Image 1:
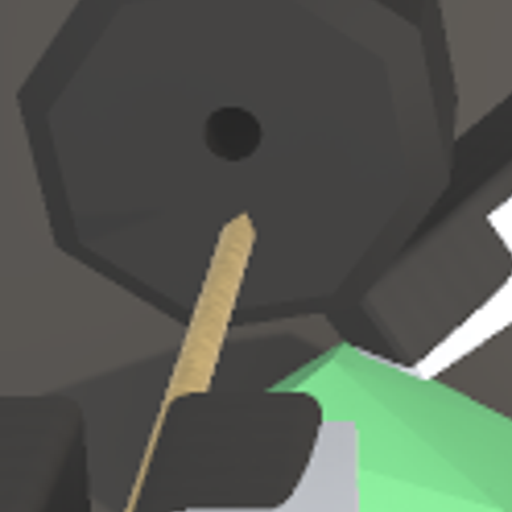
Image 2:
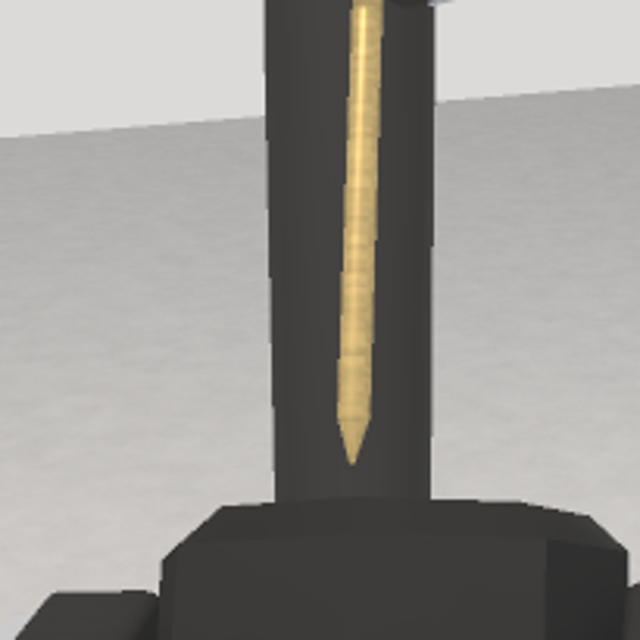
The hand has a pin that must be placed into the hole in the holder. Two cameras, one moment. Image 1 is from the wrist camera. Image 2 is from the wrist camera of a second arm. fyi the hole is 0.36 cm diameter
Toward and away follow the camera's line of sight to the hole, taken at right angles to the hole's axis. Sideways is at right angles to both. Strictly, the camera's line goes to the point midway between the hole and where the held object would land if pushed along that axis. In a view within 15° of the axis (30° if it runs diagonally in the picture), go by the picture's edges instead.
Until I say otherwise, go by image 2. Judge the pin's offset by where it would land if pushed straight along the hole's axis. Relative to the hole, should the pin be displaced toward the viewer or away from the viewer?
Toward the viewer
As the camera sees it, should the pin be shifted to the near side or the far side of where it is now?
the near side
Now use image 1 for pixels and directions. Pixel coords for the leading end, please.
(244, 214)
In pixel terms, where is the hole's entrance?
(232, 133)
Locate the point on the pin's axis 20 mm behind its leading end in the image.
(191, 376)
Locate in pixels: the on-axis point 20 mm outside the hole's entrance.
(180, 273)
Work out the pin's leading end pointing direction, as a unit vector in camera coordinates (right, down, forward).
[-0.02, -0.31, 0.95]
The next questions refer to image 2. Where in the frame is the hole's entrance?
(411, 517)
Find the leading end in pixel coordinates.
(352, 463)
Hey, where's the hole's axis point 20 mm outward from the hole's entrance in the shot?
(421, 197)
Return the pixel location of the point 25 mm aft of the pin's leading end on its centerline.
(364, 80)
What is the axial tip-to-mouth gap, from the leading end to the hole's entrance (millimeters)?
3.4 mm
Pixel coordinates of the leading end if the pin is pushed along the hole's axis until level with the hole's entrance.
(349, 520)
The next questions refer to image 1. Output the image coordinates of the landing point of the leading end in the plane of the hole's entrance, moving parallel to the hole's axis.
(251, 192)
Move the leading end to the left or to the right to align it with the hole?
left
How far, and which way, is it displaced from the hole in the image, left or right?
2.3 mm right
